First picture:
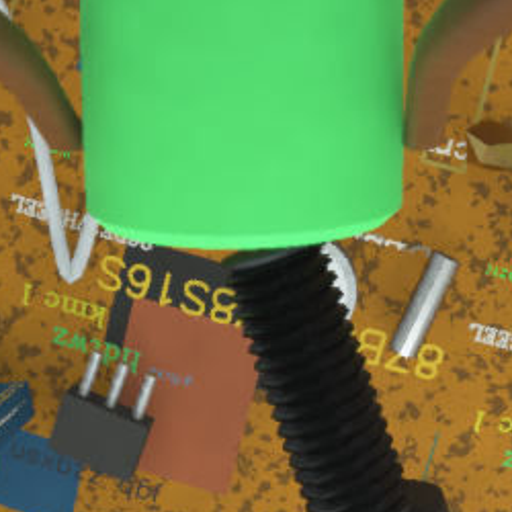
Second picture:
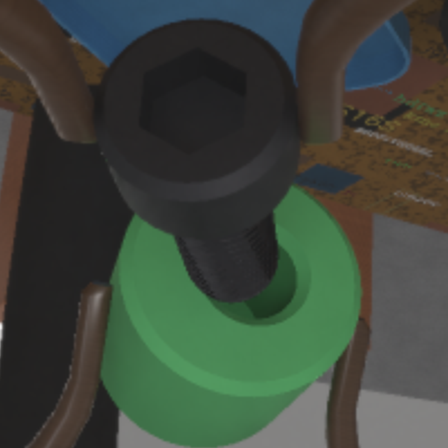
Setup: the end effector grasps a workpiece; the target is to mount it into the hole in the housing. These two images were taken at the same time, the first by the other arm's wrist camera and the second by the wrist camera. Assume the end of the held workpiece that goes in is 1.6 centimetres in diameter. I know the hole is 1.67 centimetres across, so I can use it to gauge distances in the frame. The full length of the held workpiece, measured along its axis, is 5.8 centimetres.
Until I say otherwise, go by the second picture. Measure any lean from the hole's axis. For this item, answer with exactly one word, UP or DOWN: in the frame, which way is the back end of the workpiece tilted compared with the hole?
DOWN
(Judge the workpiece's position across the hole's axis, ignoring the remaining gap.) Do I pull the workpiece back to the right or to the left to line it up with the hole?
right
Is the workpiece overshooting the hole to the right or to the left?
left
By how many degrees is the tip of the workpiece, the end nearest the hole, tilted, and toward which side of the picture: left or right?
18° to the right
